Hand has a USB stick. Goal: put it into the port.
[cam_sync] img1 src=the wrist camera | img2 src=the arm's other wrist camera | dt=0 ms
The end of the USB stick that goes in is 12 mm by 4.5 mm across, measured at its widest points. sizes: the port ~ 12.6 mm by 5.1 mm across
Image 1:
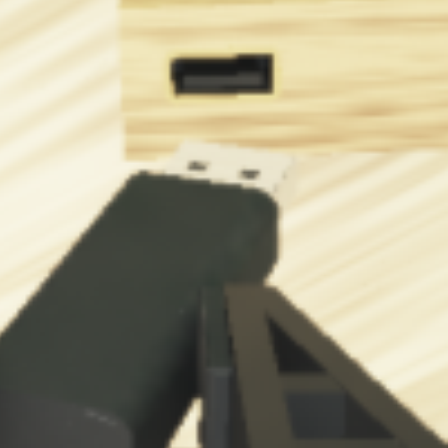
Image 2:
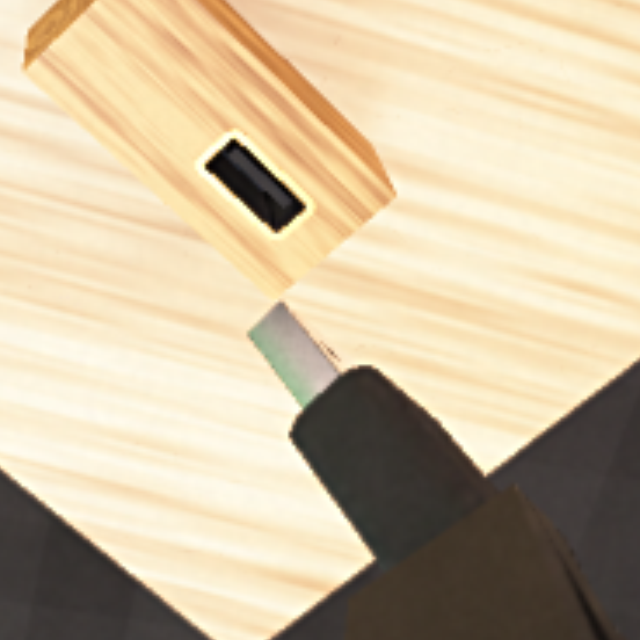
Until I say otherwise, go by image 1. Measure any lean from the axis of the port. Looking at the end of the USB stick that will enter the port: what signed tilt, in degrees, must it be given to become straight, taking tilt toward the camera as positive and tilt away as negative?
-5°
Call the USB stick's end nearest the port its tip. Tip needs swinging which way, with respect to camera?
Away from the camera.
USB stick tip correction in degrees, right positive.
-22
